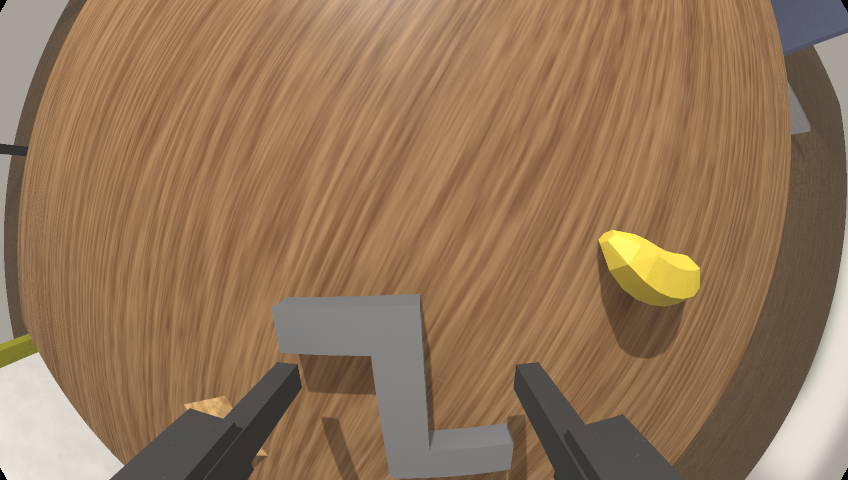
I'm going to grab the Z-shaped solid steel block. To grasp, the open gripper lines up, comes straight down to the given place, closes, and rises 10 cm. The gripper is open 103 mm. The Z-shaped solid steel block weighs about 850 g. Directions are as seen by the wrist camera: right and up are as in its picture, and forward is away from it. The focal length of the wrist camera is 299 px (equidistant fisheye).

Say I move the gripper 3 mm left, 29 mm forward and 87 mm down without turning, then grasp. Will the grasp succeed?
No.

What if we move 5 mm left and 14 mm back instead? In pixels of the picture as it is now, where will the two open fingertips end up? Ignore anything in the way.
(279, 386) and (512, 390)
